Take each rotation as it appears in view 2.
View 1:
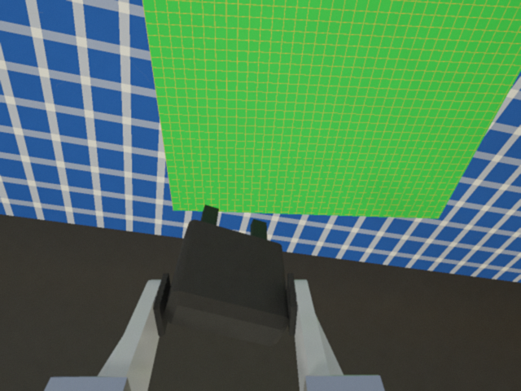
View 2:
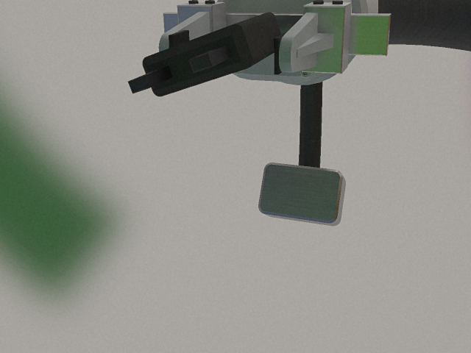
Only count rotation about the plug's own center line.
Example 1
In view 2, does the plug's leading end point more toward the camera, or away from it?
toward
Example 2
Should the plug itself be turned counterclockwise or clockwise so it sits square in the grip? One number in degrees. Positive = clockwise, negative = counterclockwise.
+19
